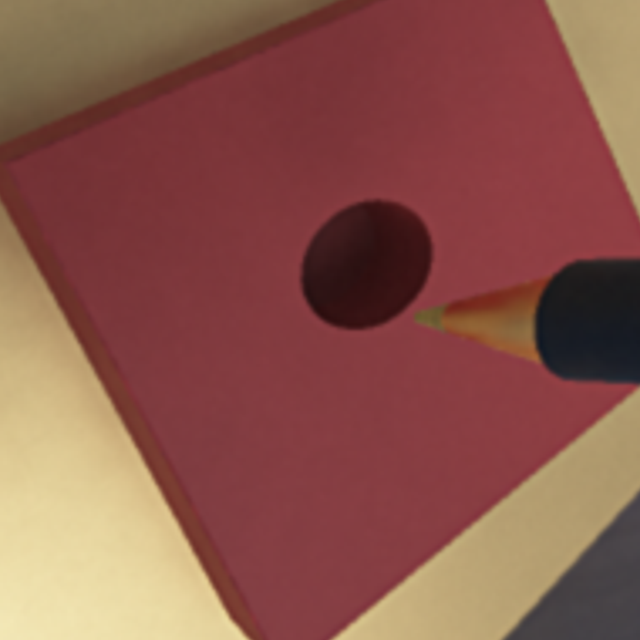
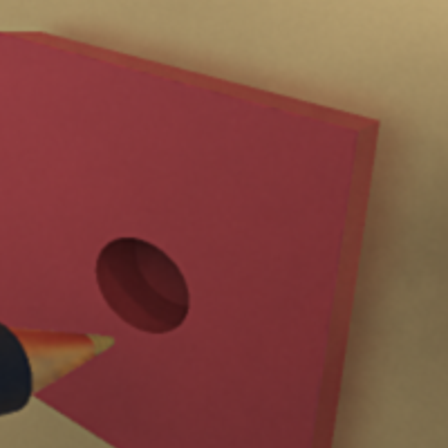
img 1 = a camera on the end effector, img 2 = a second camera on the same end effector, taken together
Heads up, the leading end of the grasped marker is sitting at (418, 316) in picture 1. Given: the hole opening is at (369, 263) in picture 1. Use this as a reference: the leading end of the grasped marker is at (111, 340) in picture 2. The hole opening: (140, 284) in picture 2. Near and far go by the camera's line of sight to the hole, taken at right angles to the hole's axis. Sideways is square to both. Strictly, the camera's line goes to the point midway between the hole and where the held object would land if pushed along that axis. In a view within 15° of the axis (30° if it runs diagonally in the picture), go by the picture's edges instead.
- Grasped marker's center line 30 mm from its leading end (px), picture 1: (577, 318)
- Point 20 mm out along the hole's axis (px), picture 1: (423, 278)
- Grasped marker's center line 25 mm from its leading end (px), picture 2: (21, 359)
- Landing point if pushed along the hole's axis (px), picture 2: (171, 299)
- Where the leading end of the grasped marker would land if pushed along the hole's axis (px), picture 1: (328, 286)
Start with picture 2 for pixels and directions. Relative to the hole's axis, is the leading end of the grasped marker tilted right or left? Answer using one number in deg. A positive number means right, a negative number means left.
12
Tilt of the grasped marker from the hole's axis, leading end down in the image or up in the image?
Down
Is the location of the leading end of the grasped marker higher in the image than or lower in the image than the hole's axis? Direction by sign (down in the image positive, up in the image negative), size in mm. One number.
1.7
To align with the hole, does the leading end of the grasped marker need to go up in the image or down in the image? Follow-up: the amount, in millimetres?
Up, 1.7 mm
